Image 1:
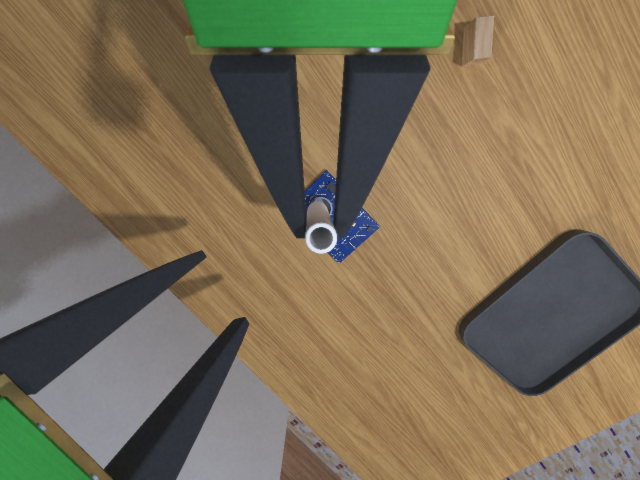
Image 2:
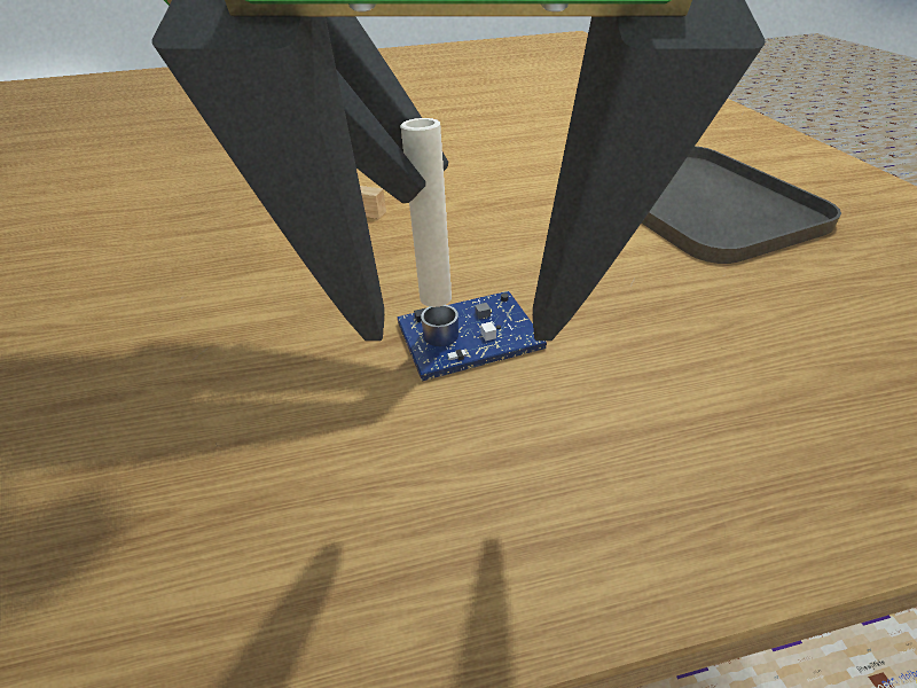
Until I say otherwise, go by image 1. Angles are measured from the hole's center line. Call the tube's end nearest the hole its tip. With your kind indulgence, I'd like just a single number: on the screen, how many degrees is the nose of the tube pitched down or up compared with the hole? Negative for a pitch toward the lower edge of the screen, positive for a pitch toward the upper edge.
-1.9°
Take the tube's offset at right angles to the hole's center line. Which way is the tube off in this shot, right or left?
It's off to the left.
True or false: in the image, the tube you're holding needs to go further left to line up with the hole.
False
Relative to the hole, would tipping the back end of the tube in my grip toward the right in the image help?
No
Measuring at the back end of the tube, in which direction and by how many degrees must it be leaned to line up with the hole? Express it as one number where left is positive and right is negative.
+2.2°
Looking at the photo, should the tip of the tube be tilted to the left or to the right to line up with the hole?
To the right.
